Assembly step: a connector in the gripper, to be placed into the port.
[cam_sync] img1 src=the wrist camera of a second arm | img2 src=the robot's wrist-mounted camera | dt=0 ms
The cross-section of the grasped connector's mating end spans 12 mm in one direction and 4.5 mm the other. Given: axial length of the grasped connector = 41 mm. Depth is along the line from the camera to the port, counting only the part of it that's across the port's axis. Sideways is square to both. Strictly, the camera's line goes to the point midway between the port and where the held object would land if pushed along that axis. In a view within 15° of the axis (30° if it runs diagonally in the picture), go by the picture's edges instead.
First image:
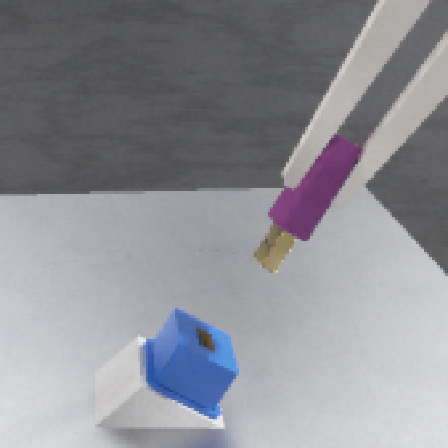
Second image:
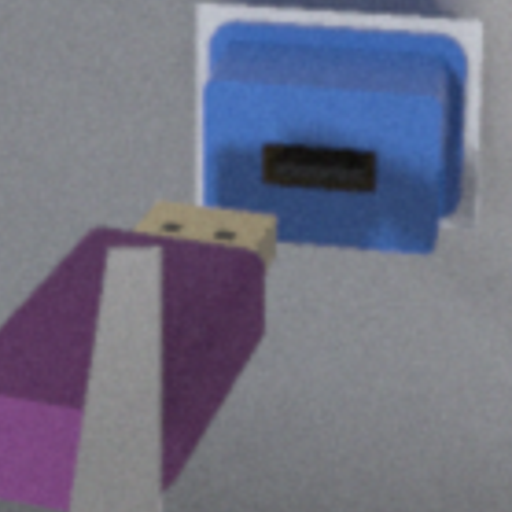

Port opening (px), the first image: (205, 339)
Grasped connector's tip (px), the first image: (263, 264)
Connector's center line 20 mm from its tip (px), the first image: (301, 204)
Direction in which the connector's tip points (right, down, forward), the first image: [-0.48, 0.85, 0.21]
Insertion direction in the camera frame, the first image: [-0.45, 0.83, 0.32]
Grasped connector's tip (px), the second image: (216, 229)
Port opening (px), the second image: (319, 167)
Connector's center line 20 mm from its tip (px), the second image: (144, 324)
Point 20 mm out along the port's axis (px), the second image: (291, 250)
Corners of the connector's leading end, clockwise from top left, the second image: (157, 199), (277, 215), (276, 259), (157, 242)
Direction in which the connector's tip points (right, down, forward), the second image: [0.29, -0.21, 0.93]
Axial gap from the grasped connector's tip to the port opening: 25.6 mm
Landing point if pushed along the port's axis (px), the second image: (261, 126)
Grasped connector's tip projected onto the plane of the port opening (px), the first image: (216, 336)

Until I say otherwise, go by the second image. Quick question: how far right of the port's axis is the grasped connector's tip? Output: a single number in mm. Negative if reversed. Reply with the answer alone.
-7.6

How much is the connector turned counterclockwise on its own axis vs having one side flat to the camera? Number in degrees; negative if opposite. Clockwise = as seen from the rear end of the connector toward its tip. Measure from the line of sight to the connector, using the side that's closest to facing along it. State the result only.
33

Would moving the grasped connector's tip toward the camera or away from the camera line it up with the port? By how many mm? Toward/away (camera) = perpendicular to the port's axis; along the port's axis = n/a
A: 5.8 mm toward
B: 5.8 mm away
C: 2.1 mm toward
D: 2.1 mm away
D

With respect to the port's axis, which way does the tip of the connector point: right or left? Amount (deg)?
7° right

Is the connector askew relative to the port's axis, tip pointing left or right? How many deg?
7° right
